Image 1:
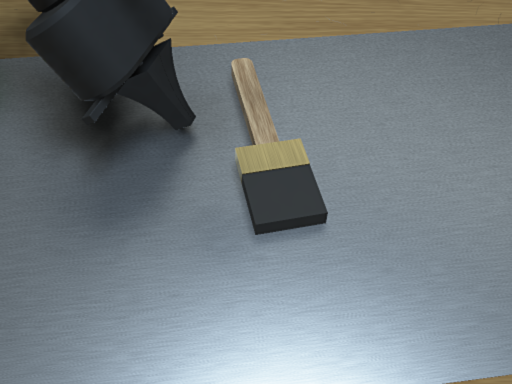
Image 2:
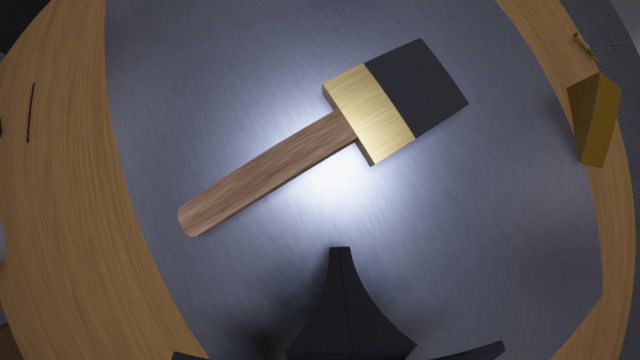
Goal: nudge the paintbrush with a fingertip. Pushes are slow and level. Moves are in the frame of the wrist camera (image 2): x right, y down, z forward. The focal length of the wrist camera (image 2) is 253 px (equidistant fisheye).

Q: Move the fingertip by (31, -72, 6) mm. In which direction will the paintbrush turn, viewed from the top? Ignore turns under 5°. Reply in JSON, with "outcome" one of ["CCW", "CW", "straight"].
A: {"outcome": "CCW"}

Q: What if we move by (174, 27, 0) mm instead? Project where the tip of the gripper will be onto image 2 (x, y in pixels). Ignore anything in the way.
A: (557, 266)

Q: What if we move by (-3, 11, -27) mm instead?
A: (336, 300)
